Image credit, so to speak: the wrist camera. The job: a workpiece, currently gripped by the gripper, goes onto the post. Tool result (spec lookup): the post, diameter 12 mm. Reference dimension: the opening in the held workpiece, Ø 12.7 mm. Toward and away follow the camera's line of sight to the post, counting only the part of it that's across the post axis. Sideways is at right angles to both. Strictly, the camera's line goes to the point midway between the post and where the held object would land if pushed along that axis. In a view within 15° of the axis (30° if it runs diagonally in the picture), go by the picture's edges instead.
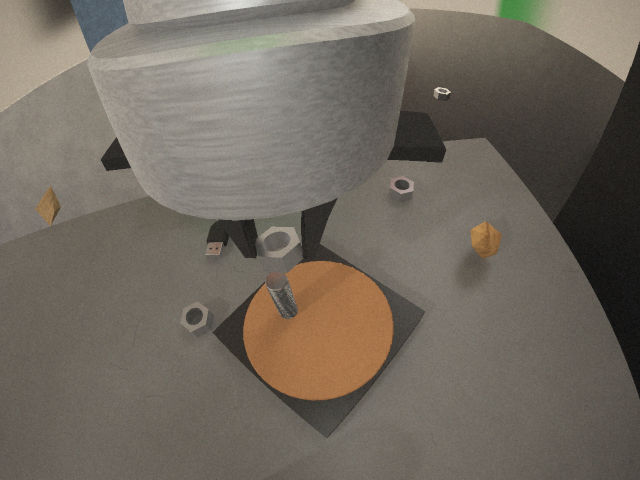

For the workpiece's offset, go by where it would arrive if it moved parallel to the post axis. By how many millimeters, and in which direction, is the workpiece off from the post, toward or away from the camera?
0.9 mm away from the camera
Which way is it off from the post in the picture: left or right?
Right
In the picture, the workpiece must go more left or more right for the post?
More left
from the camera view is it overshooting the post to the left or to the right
to the right
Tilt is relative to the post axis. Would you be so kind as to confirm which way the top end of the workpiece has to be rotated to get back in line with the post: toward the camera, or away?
Toward
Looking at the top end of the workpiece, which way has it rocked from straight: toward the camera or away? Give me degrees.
Away from the camera, 10°
